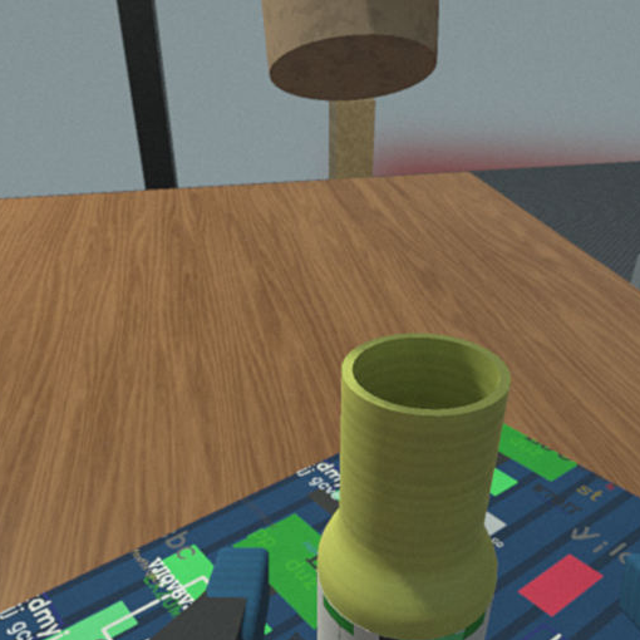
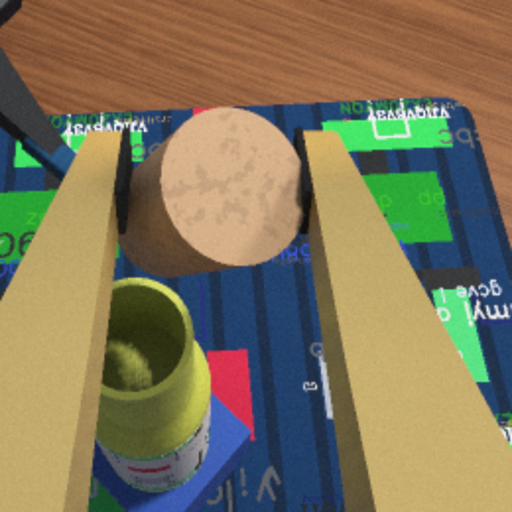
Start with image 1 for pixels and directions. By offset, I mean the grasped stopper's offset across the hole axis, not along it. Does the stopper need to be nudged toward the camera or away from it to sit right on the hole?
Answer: Toward it
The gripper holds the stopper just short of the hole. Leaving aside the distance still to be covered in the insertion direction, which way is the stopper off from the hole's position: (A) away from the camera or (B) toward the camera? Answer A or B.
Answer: A
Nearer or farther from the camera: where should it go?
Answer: nearer
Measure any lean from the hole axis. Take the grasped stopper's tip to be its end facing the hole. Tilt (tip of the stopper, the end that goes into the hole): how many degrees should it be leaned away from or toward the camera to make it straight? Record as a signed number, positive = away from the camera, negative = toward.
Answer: 26°
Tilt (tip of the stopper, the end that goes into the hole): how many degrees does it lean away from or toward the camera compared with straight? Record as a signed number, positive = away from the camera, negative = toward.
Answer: -26°
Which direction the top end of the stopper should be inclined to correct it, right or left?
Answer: It should be inclined to the right.
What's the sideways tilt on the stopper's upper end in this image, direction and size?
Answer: Left, 5°
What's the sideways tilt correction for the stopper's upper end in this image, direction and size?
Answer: Right, 5°
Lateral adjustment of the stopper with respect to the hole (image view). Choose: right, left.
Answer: Right
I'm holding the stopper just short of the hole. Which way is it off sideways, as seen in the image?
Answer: Left.
